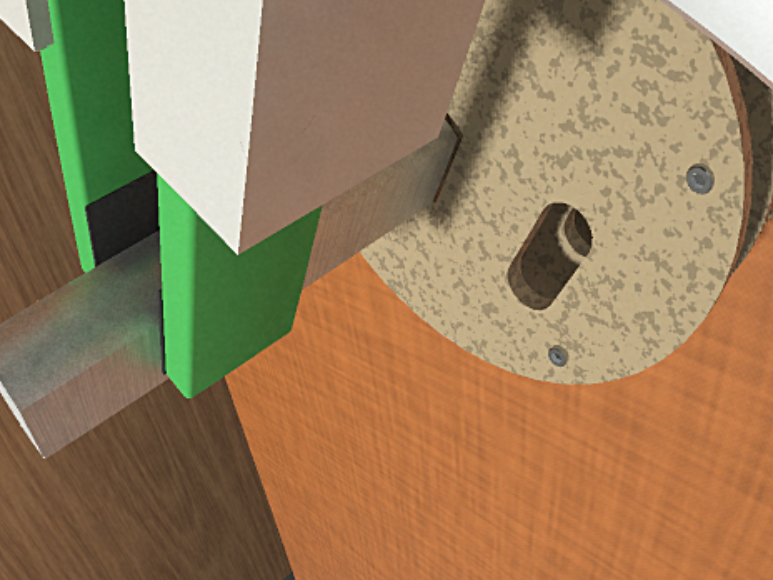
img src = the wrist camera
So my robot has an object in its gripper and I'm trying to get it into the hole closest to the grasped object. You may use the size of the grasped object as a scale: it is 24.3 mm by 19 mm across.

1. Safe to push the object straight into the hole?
Yes. It's lined up and straight, so push it straight in.
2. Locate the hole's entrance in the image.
[423, 149]
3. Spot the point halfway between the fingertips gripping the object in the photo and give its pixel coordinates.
[183, 301]
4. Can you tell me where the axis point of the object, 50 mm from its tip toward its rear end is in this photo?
[240, 262]
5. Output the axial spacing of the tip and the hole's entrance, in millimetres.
1.3 mm
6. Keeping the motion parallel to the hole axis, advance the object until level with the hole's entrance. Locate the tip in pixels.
[424, 150]
